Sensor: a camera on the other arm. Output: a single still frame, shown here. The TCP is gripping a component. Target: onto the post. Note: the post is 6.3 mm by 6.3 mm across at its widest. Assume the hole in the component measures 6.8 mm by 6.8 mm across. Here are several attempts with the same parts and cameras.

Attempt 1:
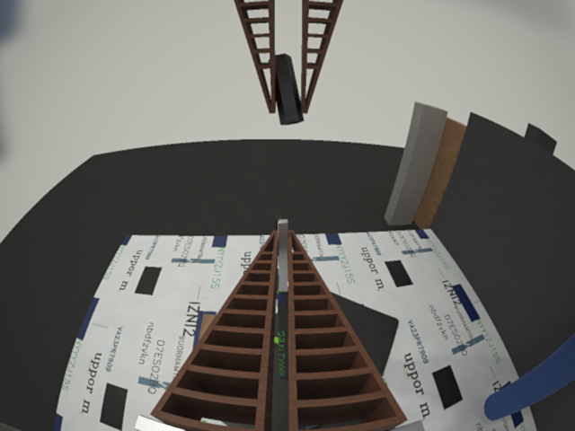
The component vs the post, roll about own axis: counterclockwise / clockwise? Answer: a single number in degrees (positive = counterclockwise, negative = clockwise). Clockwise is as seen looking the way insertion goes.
0
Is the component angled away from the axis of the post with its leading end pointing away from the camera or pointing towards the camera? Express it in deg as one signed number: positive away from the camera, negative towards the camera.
0

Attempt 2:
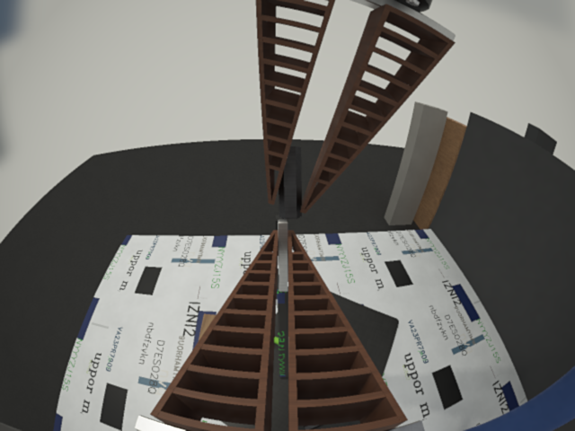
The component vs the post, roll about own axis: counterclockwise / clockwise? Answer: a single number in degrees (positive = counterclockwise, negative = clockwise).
0
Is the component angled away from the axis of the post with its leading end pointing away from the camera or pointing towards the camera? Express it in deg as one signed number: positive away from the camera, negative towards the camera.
-2

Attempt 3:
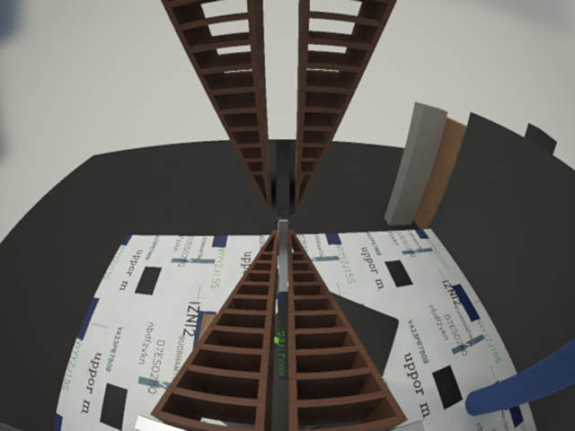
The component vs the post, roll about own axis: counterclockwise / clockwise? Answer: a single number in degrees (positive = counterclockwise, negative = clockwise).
0
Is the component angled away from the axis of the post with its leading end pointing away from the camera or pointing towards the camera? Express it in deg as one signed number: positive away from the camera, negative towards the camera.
0
